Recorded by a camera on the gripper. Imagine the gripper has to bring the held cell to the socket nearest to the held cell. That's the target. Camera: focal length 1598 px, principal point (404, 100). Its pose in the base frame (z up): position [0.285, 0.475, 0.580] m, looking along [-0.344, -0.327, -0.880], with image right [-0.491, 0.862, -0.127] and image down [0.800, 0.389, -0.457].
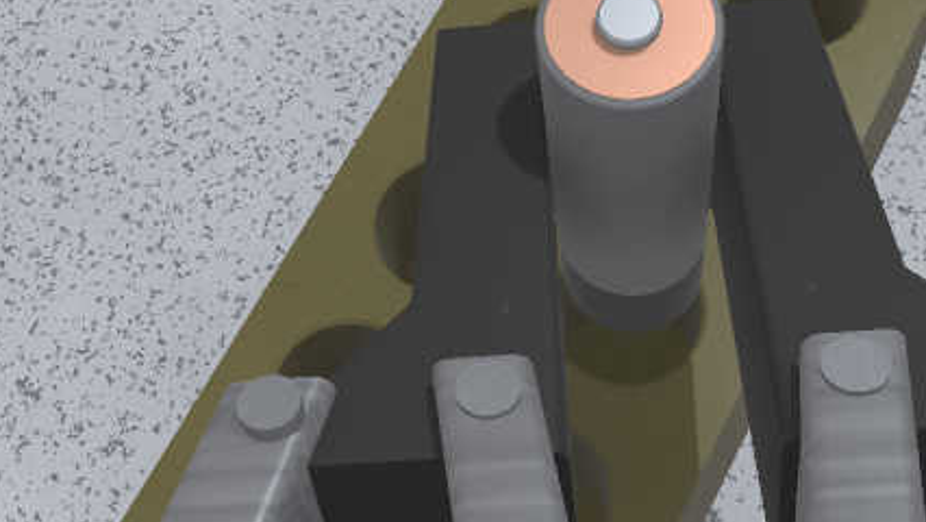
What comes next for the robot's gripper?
It's lined up and straight, so push it straight in.

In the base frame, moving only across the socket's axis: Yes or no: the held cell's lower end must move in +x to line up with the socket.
yes

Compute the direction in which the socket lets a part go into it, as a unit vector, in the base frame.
[0.00, 0.00, -1.00]

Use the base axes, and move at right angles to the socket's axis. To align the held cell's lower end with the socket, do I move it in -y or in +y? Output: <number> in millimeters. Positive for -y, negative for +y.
0.4

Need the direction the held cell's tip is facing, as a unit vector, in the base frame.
[0.00, 0.00, -1.00]

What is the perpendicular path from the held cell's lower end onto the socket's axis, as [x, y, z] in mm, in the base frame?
[0.9, -0.4, 0.0]
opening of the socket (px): (625, 308)
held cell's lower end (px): (632, 267)
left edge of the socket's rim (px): (549, 308)
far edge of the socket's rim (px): (625, 238)
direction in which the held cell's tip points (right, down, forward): [0.13, 0.46, 0.88]
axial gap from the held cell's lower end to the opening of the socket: 10.5 mm
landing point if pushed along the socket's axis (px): (632, 302)
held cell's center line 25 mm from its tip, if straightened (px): (631, 165)
